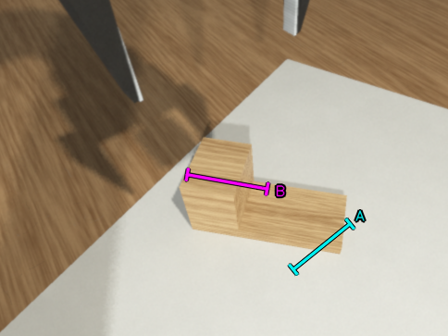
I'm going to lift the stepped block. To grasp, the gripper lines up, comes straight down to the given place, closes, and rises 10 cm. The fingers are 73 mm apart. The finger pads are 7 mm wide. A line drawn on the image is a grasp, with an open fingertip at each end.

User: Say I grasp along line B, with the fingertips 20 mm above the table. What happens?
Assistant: It's held firmly, and lifts cleanly.
